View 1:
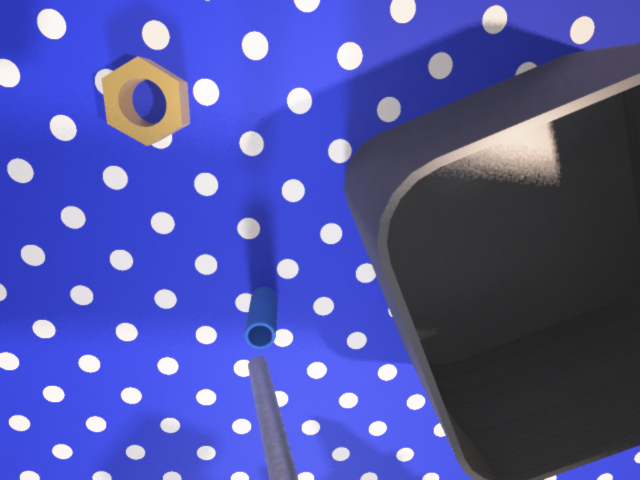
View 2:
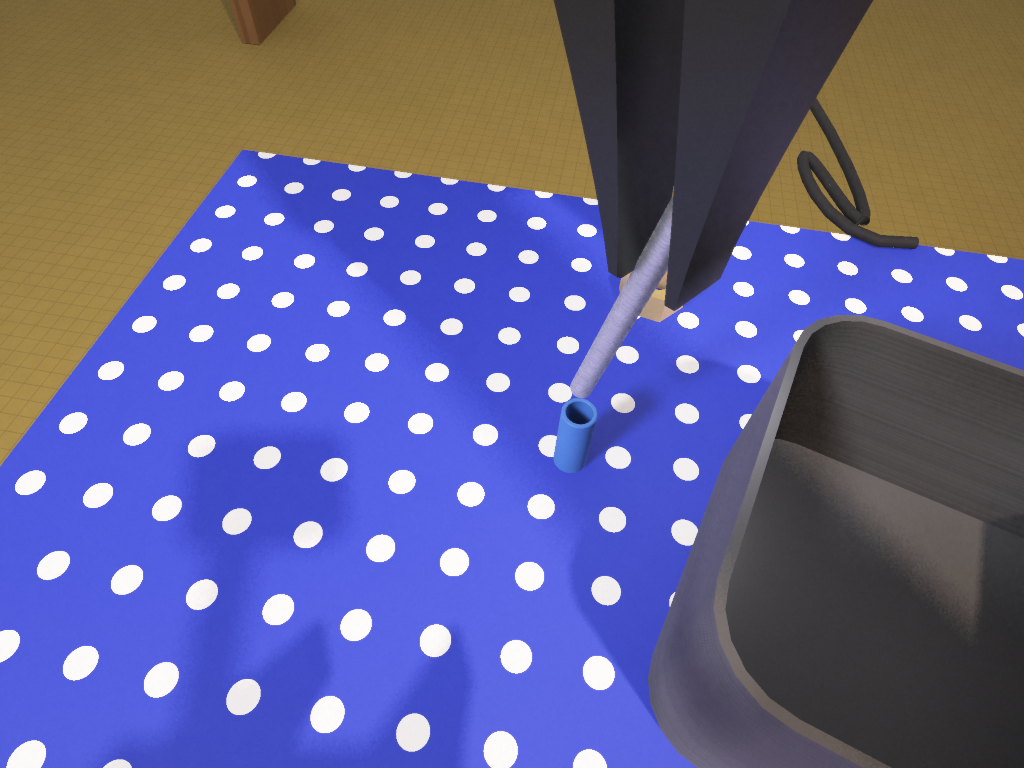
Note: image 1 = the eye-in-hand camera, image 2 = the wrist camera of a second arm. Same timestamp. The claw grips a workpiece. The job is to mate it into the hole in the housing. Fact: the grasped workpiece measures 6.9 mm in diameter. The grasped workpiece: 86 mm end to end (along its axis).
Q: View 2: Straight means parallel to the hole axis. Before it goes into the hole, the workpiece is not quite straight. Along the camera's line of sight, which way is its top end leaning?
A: Toward the camera
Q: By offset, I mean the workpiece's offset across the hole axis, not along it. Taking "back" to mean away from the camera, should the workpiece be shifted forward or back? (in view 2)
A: back
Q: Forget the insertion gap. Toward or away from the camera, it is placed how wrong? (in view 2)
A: Too much toward the camera
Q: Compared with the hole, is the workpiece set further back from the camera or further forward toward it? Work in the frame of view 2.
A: Further forward
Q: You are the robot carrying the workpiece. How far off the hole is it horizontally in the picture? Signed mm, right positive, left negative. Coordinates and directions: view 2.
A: -1.2 mm
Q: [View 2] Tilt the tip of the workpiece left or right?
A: Right
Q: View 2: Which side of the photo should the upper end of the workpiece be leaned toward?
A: The left.
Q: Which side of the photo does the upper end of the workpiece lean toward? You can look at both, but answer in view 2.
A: The right.
